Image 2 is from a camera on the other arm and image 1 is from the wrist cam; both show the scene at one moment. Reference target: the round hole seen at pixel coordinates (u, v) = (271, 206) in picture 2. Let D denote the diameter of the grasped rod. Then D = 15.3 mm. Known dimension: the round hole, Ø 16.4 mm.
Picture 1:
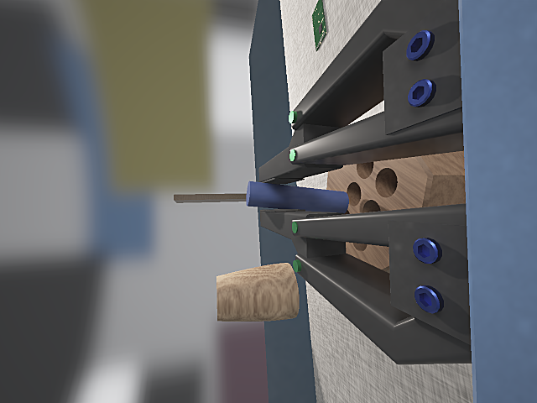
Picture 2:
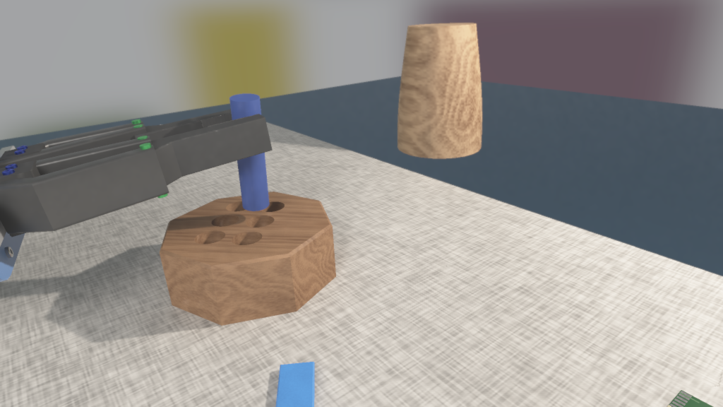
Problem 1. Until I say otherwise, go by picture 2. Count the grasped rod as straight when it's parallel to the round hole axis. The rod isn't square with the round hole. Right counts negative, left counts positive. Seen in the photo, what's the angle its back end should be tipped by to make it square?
2°
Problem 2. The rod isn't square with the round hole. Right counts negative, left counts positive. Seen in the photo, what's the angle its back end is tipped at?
-2°
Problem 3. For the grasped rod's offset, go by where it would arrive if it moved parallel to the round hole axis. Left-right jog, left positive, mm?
-9.0 mm
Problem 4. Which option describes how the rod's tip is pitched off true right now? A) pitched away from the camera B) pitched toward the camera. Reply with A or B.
A
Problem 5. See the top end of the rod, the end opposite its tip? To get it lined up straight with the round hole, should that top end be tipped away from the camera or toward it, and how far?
Away from the camera, 6 degrees.
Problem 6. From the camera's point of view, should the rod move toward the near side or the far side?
Toward the far side.
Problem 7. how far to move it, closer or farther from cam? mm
farther, 14.0 mm
